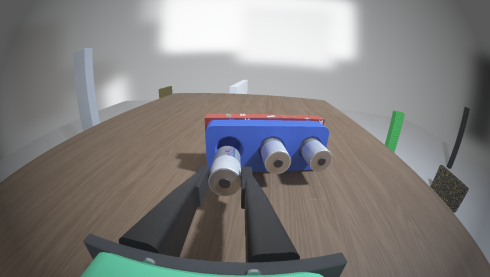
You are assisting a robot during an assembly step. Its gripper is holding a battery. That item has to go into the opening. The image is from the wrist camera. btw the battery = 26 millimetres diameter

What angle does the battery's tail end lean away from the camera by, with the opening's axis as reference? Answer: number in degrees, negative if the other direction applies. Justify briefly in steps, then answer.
If it were straight, the battery would be seen about 29° from end-on
It's seen about 23° from end-on
Its tail end leans 29 - 23 = 6° towards the camera, so its tip points away from the camera
Answer: -6
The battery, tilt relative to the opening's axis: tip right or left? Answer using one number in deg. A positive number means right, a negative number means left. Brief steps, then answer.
Tip at (227, 157)
50 mm back along its center line: (224, 182)
If it were straight, that would be at (226, 187)
The difference has a component of 2.1 px left
At about 1.28 px/mm, that's 2.1 / 1.28 = 1.6 mm
Its tail end leans asin(1.6 / 50) = 2° that way, so its tip points right
Answer: +2
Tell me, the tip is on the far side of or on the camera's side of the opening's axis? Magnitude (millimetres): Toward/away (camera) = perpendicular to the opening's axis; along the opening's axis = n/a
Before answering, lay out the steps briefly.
Tip at (227, 157), opening at (229, 149)
Gap along the axis ≈ 13.6 mm
Pushed straight in, it lands at (227, 151)
Its miss has a component of 2.3 px away from the camera
Scale that way ≈ 0.83 px/mm
Offset = 2.3 / 0.83 = 2.8 mm
Answer: 2.8 mm to the far side
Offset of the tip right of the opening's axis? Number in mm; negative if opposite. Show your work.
Tip at (227, 157), opening at (229, 149)
Gap along the axis ≈ 13.6 mm
Pushed straight in, it lands at (227, 151)
Its miss has a component of 1.4 px left
Scale that way ≈ 0.92 px/mm
Offset = 1.4 / 0.92 = 1.5 mm
Answer: -1.5
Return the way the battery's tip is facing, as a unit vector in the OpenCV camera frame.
[-0.04, -0.29, 0.96]
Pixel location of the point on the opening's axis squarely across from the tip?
(229, 155)
